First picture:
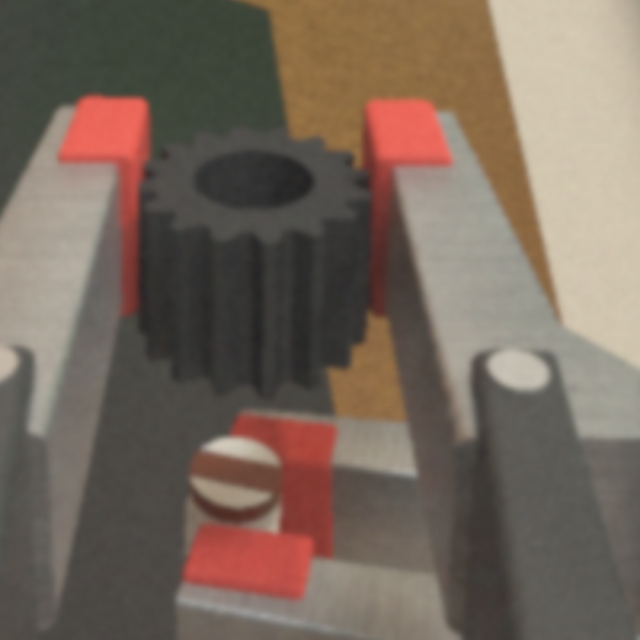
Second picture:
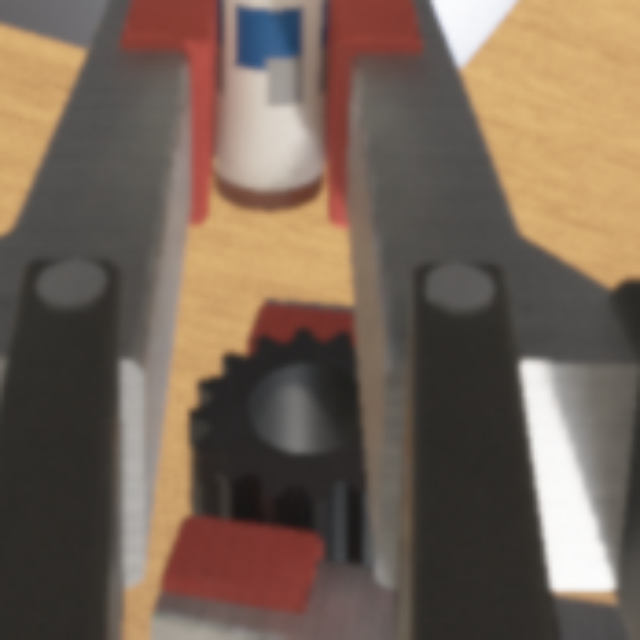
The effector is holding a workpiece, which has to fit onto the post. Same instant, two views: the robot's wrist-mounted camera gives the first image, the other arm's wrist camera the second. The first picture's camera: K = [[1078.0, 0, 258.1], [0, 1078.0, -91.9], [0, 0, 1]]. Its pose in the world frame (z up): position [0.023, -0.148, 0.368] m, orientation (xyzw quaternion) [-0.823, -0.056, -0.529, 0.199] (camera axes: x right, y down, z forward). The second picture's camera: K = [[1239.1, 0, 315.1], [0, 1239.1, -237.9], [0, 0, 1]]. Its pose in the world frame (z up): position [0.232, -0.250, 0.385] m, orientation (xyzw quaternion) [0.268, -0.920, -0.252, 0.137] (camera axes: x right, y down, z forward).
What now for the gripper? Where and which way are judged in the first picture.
Tilt the workpiece's rear end 3.2° to the right, pivoting on its leading end. Shift the workpiece 5.4 mm away from the viewer. Then guide it straight on.
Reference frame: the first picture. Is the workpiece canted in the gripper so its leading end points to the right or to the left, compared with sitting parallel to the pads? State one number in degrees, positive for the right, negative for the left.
0.0
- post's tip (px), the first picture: (236,471)
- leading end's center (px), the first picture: (252,321)
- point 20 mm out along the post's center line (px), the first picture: (246,335)
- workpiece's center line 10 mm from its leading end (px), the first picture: (253,247)
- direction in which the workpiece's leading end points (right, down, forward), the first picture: [-0.01, 0.97, 0.25]
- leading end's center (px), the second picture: (310,406)
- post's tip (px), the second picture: (269,184)
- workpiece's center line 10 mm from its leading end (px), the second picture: (311,483)
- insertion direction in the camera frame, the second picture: [0.03, -0.99, -0.15]
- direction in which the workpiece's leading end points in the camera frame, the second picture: [0.00, -0.98, -0.20]
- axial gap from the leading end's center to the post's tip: 25.7 mm
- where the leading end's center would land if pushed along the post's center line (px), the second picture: (316,192)
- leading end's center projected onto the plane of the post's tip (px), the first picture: (239,503)
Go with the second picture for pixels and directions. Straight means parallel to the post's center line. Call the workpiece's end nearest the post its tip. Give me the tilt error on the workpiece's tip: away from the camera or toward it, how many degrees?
Toward the camera, 3.0°
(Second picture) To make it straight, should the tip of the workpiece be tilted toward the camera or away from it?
The tip should be tilted 3.0° away from the camera.
